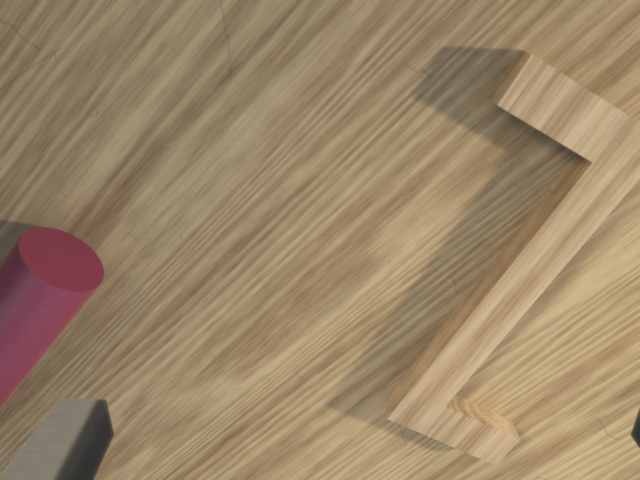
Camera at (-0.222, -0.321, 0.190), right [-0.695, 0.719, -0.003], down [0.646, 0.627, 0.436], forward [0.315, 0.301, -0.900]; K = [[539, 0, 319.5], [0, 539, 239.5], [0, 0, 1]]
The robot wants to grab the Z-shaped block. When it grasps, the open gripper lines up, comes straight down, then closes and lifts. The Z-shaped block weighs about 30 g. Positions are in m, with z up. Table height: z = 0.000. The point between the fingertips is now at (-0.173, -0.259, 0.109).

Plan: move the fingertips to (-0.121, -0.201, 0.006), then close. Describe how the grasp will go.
It's held firmly, and lifts cleanly.

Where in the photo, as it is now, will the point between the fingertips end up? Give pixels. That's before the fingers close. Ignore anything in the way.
(360, 377)

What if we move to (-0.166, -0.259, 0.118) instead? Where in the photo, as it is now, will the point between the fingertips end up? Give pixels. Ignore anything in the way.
(350, 468)

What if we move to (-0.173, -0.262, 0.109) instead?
(364, 410)
